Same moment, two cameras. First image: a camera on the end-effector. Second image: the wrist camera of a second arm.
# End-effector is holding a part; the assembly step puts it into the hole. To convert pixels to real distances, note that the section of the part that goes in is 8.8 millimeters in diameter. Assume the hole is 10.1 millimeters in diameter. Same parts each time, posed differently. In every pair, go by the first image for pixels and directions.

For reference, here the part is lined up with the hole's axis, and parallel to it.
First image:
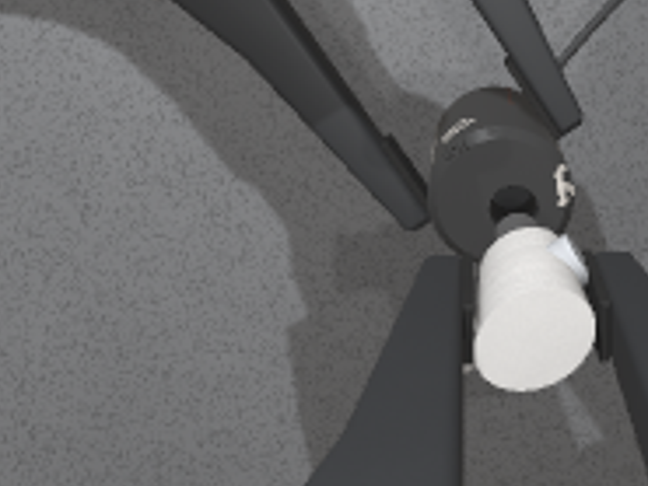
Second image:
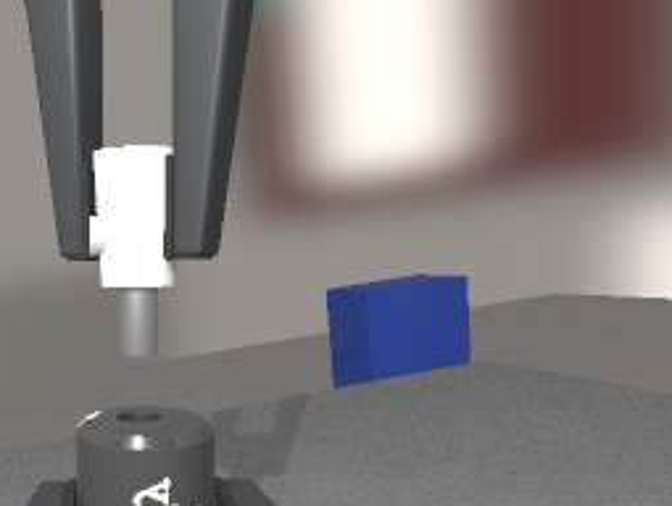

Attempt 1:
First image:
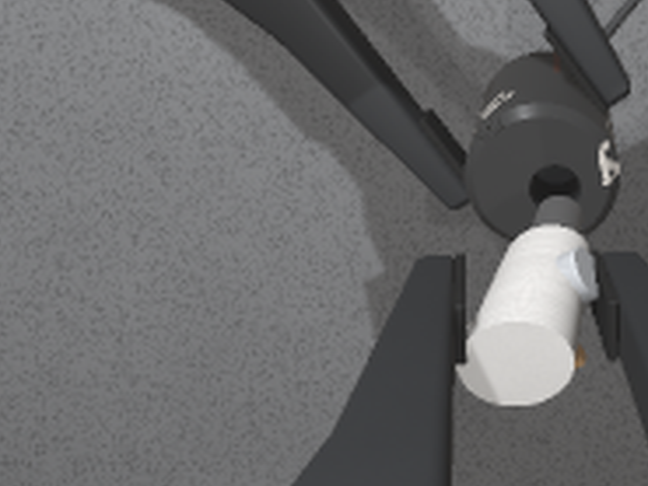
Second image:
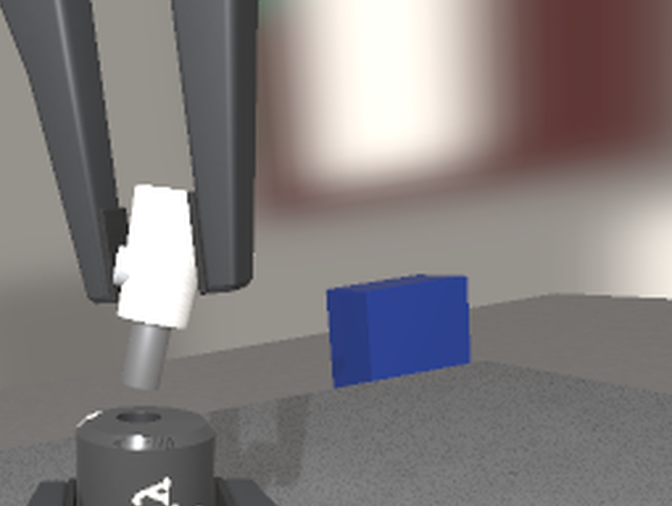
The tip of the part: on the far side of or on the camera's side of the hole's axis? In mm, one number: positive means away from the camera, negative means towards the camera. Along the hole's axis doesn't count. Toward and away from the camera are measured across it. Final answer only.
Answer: 2.4

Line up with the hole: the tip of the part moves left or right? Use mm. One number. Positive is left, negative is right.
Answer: 1.2

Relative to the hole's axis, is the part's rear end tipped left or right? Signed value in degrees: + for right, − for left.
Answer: -8.8

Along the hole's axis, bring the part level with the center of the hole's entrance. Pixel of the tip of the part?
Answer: (561, 200)

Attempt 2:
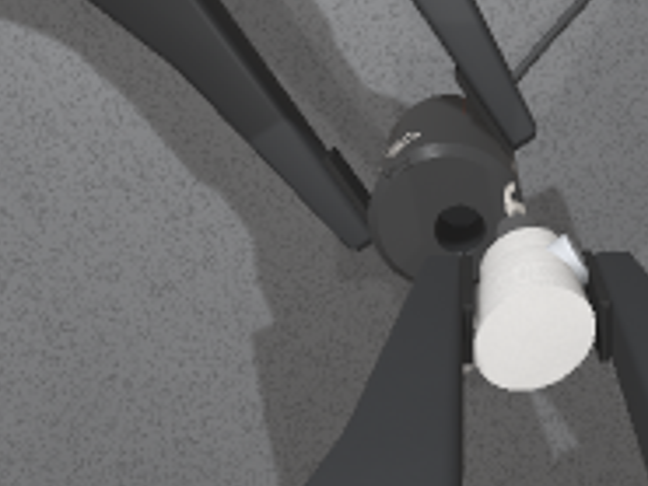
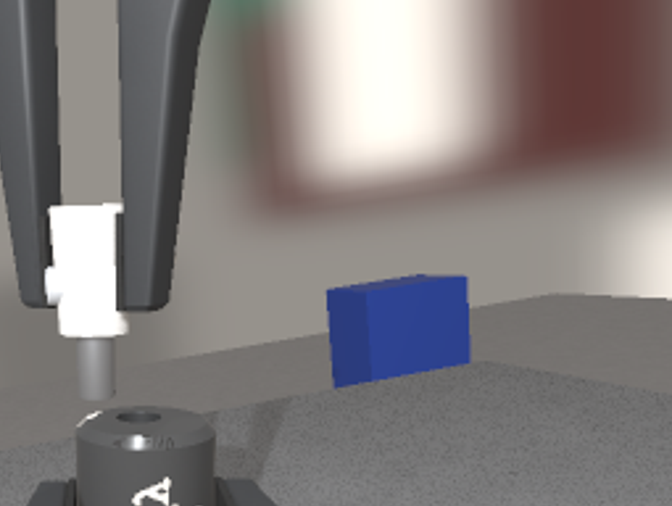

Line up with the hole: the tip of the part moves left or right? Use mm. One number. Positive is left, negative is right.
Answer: 11.2

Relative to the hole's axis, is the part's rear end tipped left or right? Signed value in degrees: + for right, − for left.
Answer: 0.0

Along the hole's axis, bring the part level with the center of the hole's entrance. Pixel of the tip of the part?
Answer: (516, 227)

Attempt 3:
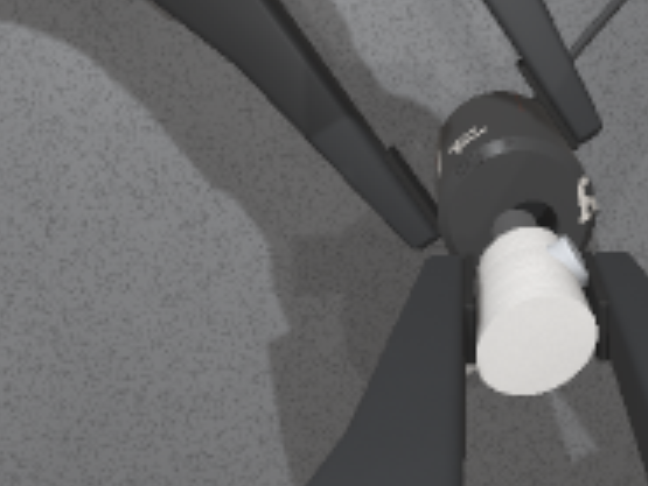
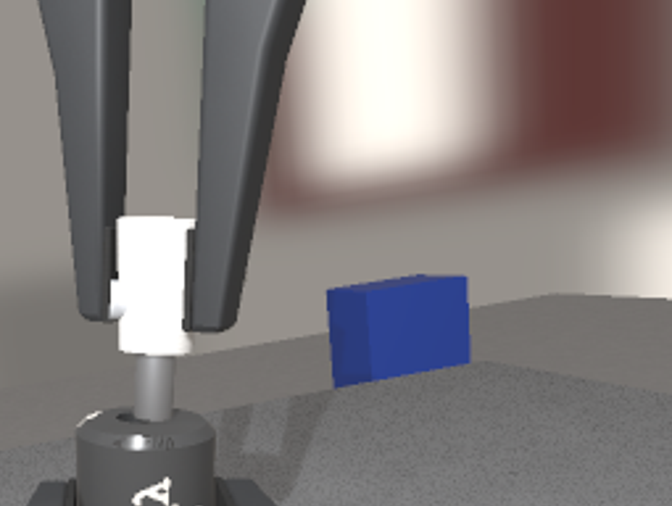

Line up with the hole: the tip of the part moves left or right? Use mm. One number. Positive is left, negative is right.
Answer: -3.4

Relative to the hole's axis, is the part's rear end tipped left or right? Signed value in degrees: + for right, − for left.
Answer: -2.0

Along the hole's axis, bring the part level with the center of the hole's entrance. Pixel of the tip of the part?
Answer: (515, 229)

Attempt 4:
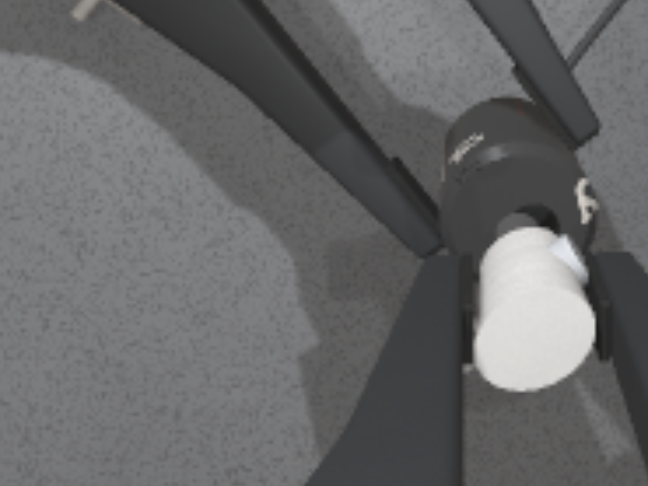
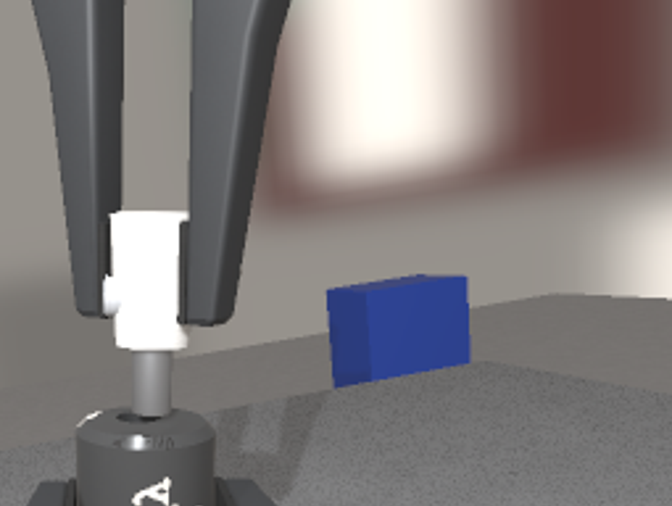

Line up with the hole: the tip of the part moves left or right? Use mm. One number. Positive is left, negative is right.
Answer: -3.2

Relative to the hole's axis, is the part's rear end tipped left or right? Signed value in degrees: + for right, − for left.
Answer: -1.0

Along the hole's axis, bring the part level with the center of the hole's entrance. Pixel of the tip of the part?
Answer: (517, 231)

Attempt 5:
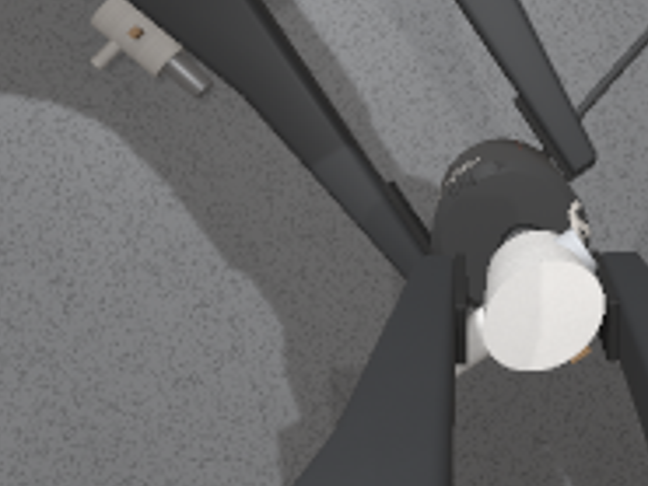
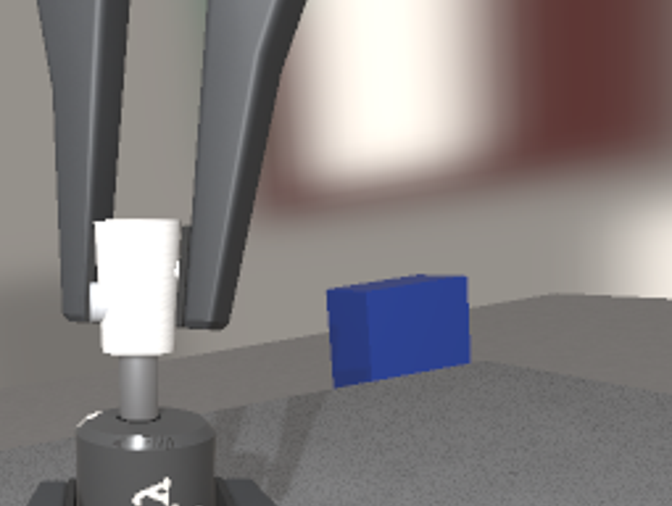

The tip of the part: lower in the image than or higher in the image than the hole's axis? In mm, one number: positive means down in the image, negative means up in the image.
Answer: 0.0

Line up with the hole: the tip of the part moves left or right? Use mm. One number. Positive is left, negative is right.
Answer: 0.0

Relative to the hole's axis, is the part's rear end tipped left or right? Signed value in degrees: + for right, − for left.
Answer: 0.0

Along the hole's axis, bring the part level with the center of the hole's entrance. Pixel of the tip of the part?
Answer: (524, 249)
